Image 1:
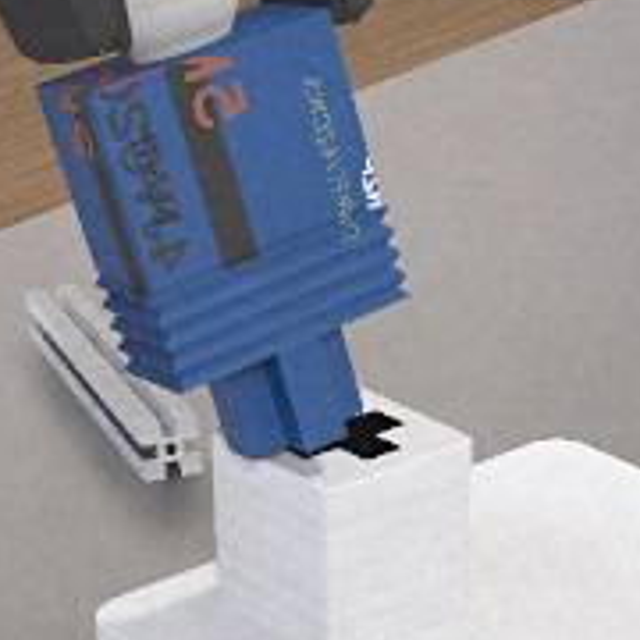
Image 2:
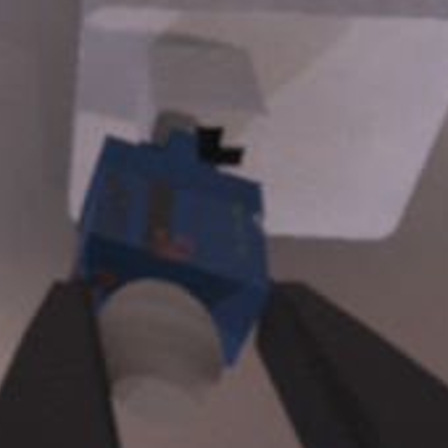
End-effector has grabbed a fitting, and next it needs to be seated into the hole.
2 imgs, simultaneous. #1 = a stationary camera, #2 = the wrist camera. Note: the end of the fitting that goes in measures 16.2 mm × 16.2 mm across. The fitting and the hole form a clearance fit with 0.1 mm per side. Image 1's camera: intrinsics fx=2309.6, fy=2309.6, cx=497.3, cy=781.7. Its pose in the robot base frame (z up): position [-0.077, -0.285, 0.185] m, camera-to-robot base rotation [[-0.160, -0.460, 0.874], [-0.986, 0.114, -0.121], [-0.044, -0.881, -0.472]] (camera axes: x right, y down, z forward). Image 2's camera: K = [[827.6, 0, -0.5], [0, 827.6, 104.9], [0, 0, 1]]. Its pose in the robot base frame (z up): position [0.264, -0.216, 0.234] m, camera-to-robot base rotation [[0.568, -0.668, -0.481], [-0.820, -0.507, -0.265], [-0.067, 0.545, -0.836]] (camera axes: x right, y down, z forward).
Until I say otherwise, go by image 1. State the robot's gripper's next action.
Swing the fitting's rear end 15° right and 4° towards the camera, pivoting on its tip. Turn it 11° counterclockwise, as seen from its rear end. Move the fitting 5.3 mm right and 4.5 mm away from the camera. Then push it straight in.
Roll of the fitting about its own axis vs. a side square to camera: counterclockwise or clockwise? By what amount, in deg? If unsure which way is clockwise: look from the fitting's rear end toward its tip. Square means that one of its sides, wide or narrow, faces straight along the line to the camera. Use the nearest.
22° counterclockwise
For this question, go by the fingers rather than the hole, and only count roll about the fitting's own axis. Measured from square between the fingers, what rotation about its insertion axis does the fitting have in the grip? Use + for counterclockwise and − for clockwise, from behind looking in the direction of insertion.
-13°
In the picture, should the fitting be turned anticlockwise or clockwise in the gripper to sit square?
anticlockwise
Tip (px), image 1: x=298, y=433
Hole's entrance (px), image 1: x=341, y=433
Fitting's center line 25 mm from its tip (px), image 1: x=238, y=236
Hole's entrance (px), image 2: x=204, y=155
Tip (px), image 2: x=172, y=161
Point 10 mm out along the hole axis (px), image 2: x=210, y=188
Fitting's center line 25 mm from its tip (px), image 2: x=167, y=226
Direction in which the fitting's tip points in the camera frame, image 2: [0.22, -0.43, 0.88]
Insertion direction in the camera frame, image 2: [0.07, -0.62, 0.78]
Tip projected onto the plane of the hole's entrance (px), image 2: x=171, y=154
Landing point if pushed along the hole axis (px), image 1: x=298, y=449
